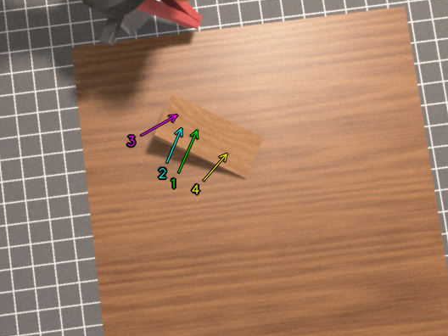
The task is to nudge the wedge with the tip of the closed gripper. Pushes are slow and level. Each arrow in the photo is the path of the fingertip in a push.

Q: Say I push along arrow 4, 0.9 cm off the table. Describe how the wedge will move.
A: It slides, and turns counterclockwise by about 25° (seen from above).
